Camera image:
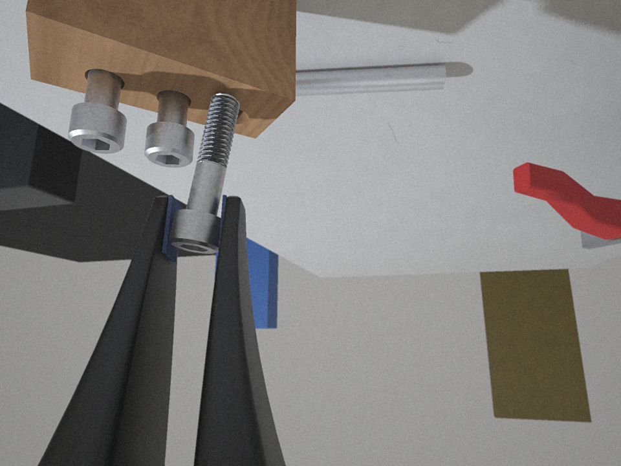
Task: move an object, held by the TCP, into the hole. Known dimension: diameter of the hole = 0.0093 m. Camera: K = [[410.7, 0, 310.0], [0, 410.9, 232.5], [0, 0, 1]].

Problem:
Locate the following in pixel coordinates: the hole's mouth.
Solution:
(233,116)
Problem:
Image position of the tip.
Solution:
(225,100)
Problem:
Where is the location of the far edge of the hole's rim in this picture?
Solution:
(232,124)
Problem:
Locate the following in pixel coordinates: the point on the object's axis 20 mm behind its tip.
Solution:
(211,167)
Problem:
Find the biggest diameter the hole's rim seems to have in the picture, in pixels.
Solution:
31 px
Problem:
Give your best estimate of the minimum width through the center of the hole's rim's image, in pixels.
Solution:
15 px
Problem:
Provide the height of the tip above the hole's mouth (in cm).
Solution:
0.17 cm
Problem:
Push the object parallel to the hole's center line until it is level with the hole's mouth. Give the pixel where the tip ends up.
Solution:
(226,95)
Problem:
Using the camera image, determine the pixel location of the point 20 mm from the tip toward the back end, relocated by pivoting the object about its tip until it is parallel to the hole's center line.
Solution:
(222,169)
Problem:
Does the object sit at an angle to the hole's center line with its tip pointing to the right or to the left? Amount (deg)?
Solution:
right, 8 degrees
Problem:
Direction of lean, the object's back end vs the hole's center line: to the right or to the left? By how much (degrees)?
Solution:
left, 8 degrees
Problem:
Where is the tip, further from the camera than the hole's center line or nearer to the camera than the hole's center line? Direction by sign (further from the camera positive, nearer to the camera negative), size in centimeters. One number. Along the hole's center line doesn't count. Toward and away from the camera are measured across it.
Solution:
-1.13
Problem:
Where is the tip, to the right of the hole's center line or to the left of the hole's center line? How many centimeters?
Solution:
left, 0.23 cm
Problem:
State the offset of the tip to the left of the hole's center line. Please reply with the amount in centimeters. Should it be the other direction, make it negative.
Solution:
0.23
